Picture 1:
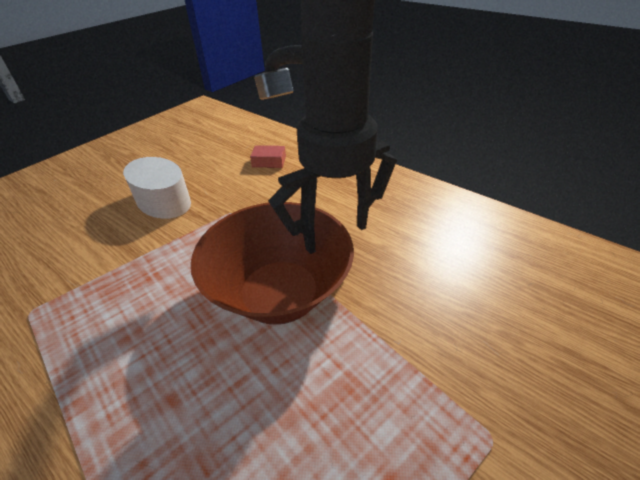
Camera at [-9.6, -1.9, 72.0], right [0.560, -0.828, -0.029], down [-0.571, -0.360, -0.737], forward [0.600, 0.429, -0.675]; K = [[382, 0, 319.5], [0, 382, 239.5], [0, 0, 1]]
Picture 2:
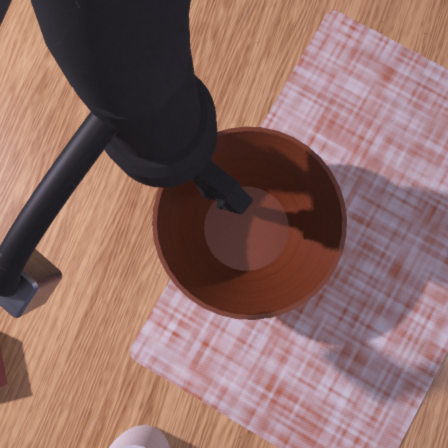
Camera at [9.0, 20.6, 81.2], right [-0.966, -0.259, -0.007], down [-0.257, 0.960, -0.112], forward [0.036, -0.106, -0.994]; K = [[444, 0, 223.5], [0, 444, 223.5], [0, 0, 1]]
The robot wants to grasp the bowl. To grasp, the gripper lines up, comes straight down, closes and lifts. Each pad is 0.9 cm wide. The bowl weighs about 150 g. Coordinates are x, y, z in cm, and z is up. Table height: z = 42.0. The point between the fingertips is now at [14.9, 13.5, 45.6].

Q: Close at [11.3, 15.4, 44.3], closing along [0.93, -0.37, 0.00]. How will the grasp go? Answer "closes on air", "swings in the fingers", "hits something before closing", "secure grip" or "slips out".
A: hits something before closing
